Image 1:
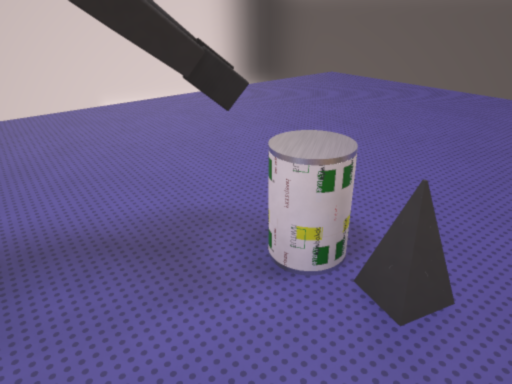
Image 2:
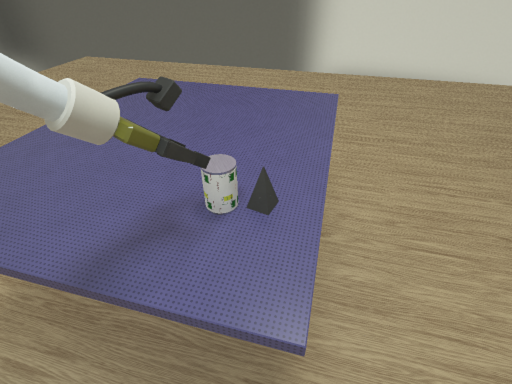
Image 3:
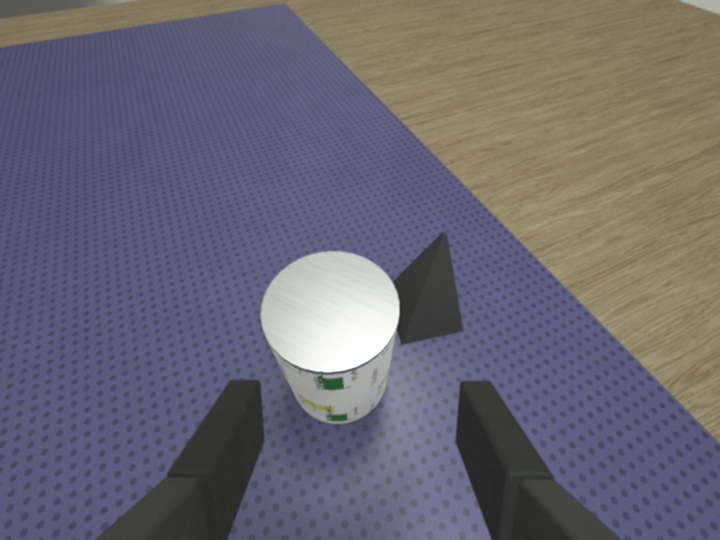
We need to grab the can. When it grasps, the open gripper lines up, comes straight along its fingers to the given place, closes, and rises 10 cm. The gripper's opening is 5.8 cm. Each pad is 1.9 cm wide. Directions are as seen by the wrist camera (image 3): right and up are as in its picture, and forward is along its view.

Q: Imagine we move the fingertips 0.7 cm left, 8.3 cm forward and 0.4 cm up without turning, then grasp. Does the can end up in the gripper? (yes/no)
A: no

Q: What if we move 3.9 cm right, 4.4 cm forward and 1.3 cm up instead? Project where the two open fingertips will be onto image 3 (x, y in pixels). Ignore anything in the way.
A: [383, 338] and [520, 338]

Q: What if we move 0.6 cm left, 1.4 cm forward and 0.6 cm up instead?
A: [257, 375] and [427, 376]
